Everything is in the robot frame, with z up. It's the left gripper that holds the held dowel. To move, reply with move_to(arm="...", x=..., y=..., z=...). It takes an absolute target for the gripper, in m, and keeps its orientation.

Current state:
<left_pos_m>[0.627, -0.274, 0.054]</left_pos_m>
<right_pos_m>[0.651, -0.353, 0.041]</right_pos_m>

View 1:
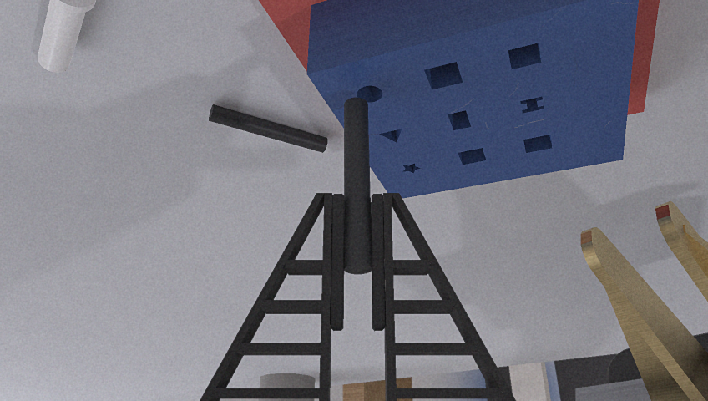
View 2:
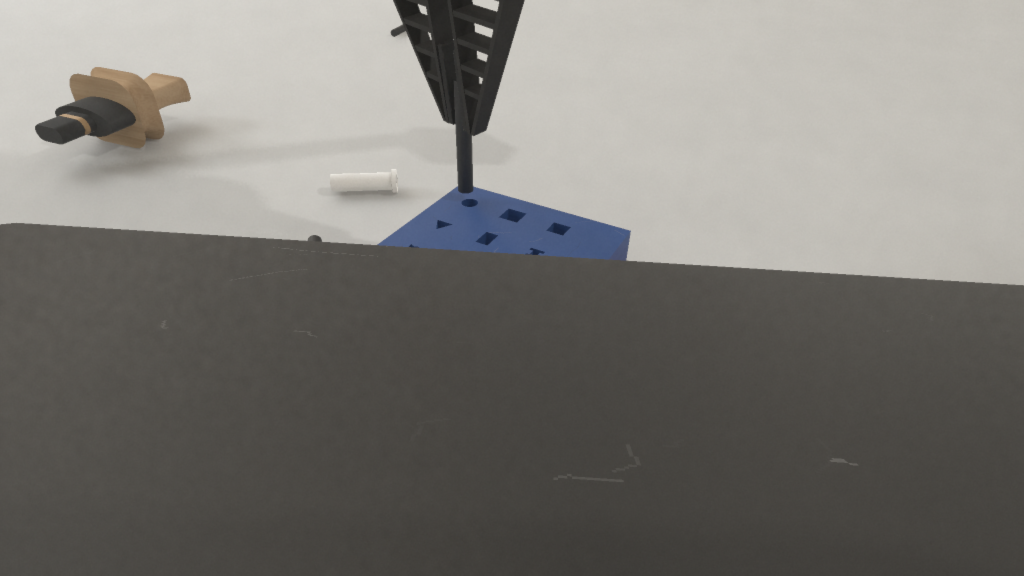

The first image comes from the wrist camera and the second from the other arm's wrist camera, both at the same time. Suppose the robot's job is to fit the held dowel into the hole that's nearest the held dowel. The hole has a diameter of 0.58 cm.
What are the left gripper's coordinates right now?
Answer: [0.627, -0.274, 0.054]

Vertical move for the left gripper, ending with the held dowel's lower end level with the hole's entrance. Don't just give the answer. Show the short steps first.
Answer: Now at [0.627, -0.274, 0.054]
Move by [0.000, 0.000, -0.004]
x: 0.627 + 0.000 = 0.627
y: -0.274 + 0.000 = -0.274
z: 0.054 - 0.004 = 0.050
Answer: move_to(arm="left", x=0.627, y=-0.274, z=0.050)
